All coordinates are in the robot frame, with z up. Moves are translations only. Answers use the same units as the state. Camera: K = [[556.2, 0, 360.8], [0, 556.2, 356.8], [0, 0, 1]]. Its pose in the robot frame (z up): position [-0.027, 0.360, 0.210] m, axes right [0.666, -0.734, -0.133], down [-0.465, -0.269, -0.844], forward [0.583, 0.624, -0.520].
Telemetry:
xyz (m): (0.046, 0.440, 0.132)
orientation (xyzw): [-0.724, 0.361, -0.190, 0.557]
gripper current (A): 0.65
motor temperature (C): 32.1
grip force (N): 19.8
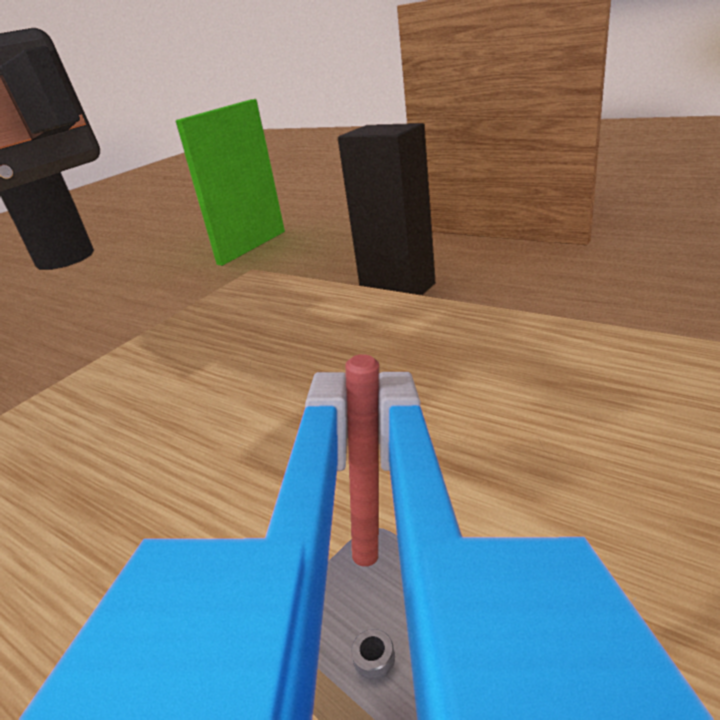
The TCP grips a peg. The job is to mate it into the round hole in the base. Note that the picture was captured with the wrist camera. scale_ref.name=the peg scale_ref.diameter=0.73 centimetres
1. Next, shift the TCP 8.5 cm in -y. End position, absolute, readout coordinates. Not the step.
(0.046, 0.355, 0.132)
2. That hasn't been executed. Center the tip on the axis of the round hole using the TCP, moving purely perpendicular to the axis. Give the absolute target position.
(0.041, 0.438, 0.132)
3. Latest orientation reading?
[-0.724, 0.361, -0.190, 0.557]
